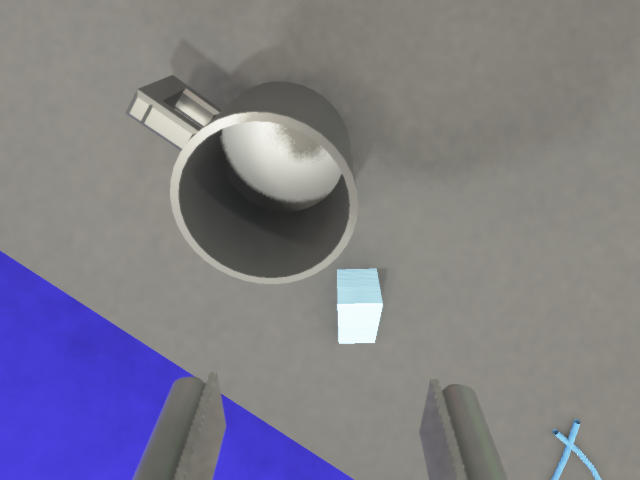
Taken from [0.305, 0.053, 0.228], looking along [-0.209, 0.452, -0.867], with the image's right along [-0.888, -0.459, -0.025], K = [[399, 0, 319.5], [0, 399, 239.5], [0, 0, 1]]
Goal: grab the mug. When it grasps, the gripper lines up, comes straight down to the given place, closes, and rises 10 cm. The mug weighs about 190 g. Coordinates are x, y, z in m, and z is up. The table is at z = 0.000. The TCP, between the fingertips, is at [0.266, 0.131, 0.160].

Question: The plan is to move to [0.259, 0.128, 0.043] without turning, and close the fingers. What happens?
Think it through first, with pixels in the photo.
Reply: Open fingertips: [292, 208] and [394, 210]
Their height above the table: 0.043 m
Way in: clear.
The fingers overlap it by 0.032 m from their tips.
Width at the pads: 0.012 m
Once gripped, the pads press on it about 10° from head-on.
Weight: about 190 g
Center of mass: [267, 165], 0.043 m horizontally from the middle of where it's gripped
The pads can hold that.
Answer: It's held firmly, and lifts cleanly.

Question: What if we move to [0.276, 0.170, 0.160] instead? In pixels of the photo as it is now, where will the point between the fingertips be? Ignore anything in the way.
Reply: [231, 466]
